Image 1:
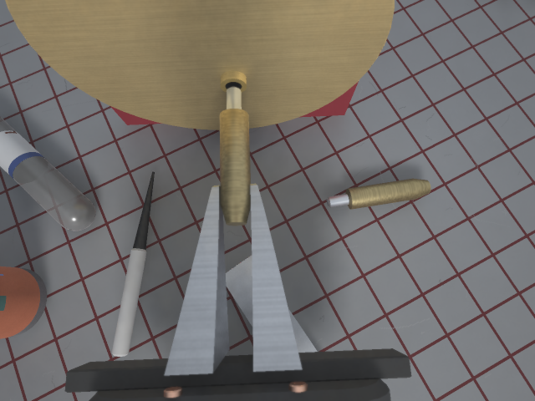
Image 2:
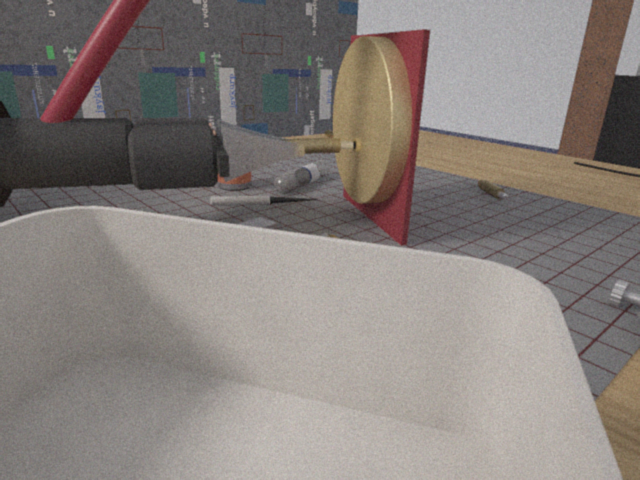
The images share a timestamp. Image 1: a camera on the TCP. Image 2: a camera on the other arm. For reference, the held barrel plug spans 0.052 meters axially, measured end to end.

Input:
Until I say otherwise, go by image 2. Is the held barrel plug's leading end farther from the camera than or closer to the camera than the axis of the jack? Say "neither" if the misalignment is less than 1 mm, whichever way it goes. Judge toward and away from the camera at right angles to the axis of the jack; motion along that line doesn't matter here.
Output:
neither
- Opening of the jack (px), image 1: (233, 86)
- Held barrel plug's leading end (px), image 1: (233, 89)
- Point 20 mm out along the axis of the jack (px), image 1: (234, 135)
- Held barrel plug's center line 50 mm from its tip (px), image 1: (236, 219)
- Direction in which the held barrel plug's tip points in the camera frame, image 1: [-0.04, -0.97, 0.25]
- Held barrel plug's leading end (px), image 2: (352, 145)
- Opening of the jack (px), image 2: (354, 145)
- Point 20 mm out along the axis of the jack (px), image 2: (328, 145)
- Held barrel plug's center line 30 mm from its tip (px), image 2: (313, 146)
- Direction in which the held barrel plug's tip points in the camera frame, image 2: [0.95, -0.08, 0.29]
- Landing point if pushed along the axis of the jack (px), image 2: (354, 145)
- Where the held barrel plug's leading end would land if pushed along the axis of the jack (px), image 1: (233, 86)
